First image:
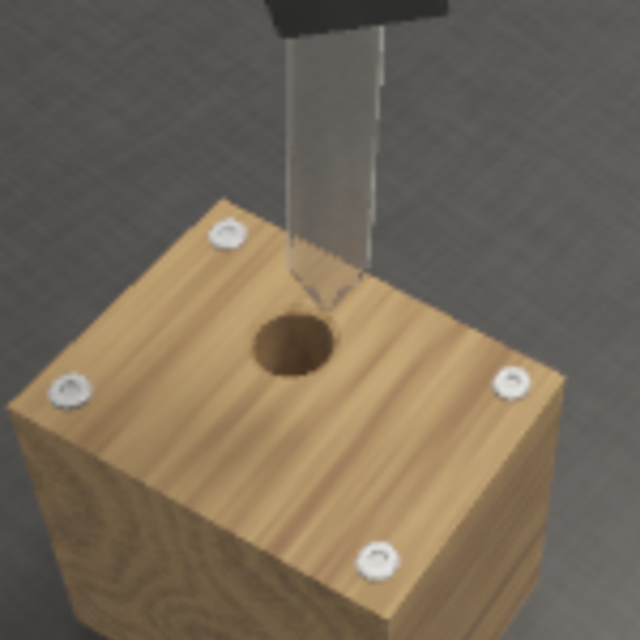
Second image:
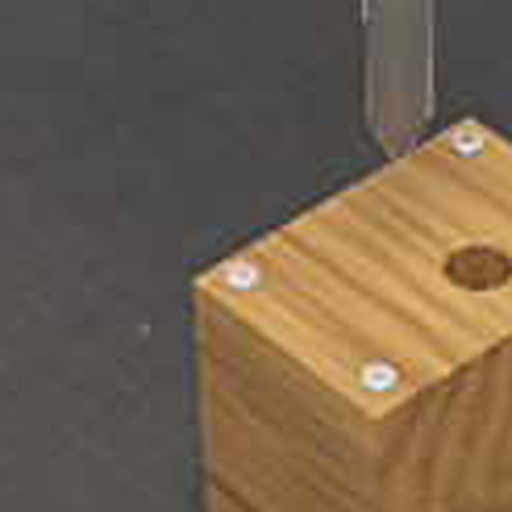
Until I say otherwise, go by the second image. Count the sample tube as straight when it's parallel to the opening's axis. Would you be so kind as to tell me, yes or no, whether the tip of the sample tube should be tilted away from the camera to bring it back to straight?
No
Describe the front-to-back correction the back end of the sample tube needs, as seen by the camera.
Leaning away from the camera
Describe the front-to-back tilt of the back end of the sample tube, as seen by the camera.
Leaning toward the camera
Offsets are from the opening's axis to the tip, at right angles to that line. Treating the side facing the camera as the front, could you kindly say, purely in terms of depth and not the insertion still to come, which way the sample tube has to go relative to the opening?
Toward the back
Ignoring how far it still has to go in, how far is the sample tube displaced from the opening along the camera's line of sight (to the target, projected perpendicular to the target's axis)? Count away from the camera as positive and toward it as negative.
-3.0 mm
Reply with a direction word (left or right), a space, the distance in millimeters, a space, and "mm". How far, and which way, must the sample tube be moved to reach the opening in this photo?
right 12.2 mm
